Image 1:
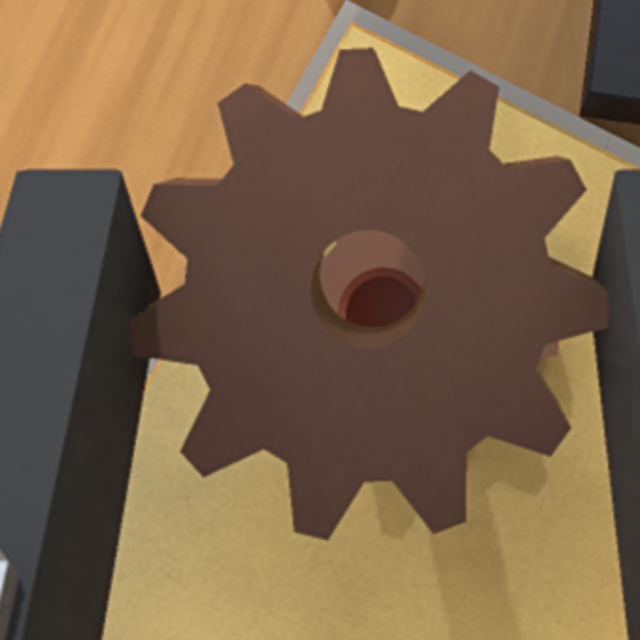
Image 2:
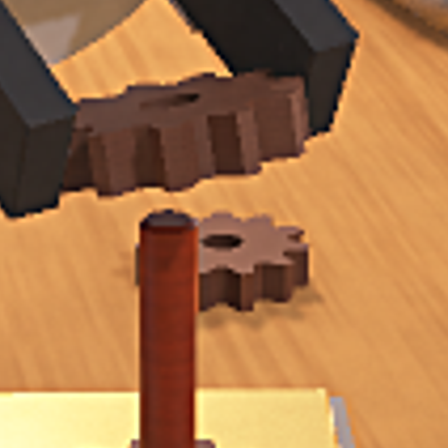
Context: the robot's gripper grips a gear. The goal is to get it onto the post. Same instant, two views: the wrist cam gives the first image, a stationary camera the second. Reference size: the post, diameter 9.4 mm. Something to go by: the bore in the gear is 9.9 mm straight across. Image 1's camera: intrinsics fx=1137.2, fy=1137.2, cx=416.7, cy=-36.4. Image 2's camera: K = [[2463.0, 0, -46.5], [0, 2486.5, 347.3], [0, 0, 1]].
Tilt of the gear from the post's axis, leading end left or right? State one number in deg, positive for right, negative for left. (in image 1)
-4
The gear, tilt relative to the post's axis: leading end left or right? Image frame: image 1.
left
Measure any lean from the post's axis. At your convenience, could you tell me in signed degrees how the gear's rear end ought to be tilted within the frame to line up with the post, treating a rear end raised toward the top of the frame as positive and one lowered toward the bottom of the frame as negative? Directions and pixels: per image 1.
+11°
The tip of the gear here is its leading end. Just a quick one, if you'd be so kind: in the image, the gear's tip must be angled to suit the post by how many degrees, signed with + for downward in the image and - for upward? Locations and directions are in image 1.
+11°
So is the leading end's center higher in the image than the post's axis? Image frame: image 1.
yes
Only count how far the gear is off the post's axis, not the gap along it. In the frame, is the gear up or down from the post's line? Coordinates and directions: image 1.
It's up from the line in the frame.
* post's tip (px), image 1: (381, 314)
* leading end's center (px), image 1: (372, 273)
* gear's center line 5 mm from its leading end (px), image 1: (370, 281)
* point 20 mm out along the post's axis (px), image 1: (360, 307)
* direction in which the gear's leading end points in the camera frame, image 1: [0.00, 0.13, 0.99]
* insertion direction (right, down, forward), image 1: [0.06, 0.32, 0.95]
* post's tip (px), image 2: (168, 218)
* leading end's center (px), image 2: (178, 162)
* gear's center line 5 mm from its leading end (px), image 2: (174, 130)
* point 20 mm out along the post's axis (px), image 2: (168, 96)
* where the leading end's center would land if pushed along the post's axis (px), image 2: (178, 225)
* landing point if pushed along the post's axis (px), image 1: (382, 279)
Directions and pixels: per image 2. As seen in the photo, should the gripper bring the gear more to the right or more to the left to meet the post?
It should bring it more to the left.
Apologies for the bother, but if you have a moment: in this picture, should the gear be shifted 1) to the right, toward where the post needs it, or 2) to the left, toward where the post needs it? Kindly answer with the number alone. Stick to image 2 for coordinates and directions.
2
